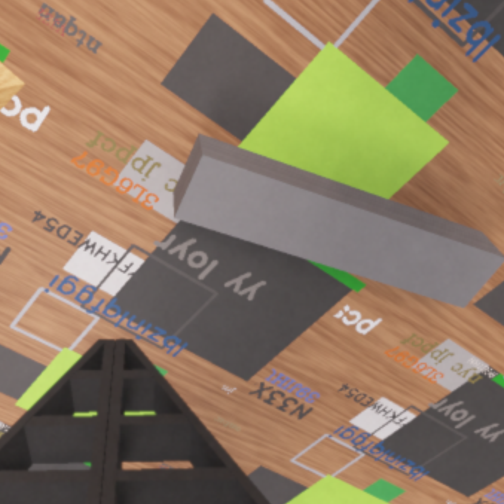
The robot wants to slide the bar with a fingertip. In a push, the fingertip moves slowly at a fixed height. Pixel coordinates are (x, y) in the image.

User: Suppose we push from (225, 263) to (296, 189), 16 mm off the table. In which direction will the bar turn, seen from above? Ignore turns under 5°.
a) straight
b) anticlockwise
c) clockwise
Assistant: c
